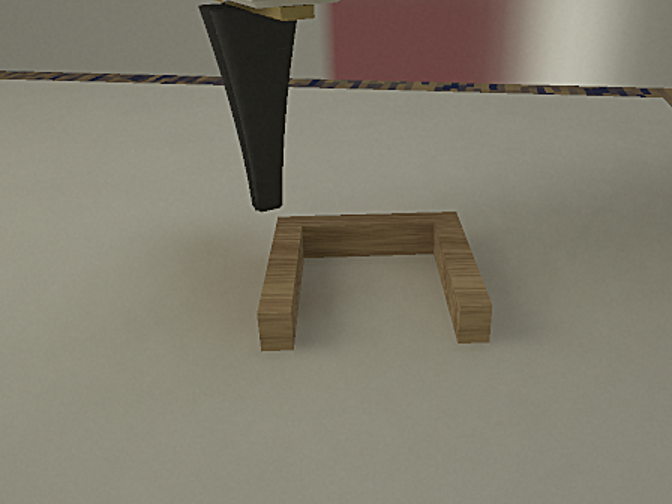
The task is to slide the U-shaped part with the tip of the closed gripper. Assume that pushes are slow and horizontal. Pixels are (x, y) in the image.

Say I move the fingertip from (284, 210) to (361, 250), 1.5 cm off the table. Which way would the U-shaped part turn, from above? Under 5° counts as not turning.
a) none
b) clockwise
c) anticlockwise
c
